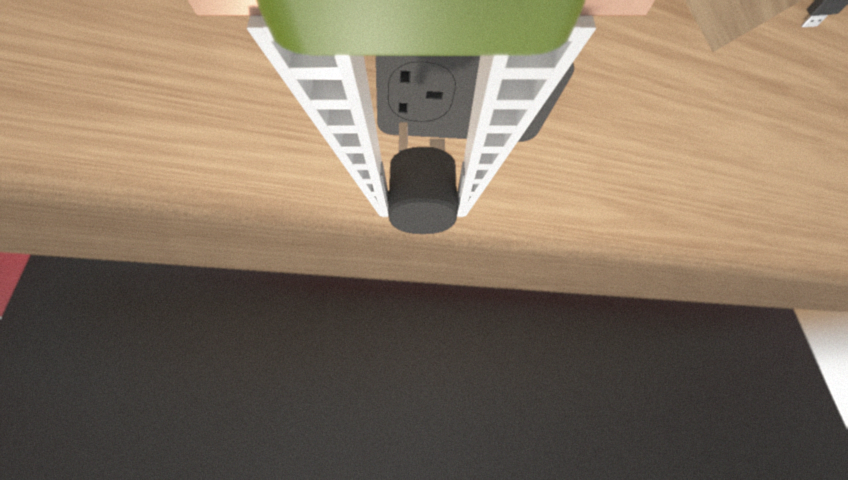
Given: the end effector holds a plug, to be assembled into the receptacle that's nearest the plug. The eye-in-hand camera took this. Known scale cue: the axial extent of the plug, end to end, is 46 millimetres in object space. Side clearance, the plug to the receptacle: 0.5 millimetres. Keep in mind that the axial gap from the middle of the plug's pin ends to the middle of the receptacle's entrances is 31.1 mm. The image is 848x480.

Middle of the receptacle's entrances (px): (421, 94)
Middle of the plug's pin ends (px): (422, 140)
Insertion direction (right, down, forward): [-0.02, -0.91, 0.40]
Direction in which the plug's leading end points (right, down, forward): [0.00, -0.93, 0.38]
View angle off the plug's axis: 52 degrees
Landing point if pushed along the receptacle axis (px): (421, 96)

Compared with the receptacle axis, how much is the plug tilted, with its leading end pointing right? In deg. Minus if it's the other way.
1

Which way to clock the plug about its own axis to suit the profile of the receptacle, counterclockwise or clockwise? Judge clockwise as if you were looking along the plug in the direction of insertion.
Clockwise

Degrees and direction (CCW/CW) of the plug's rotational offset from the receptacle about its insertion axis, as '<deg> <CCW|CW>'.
6 CCW

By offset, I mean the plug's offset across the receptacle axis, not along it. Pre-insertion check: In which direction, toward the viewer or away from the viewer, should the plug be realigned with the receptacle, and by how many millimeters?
Toward the viewer, 1 mm

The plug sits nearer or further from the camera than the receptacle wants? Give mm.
Further, 1 mm.

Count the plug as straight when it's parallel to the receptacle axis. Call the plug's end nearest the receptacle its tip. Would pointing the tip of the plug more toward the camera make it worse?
Yes

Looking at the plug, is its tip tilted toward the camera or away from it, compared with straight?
toward
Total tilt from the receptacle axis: 2 degrees
